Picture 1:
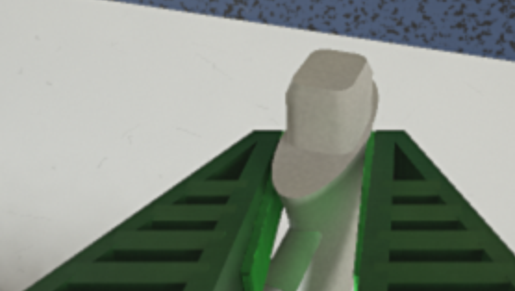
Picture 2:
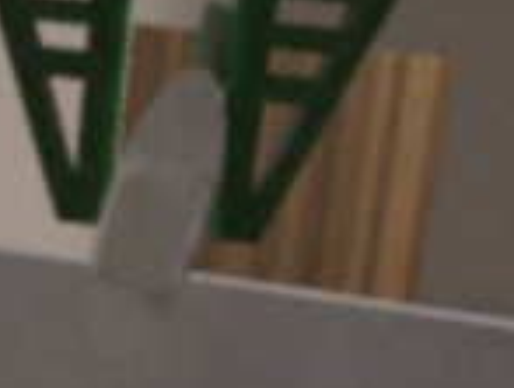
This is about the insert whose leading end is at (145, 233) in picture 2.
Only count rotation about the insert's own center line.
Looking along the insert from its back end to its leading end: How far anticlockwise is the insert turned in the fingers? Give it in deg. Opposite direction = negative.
12

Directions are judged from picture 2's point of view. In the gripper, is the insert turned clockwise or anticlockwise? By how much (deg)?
Clockwise, 12°

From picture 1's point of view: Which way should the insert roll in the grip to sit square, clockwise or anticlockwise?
Anticlockwise

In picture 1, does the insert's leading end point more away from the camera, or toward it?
Toward
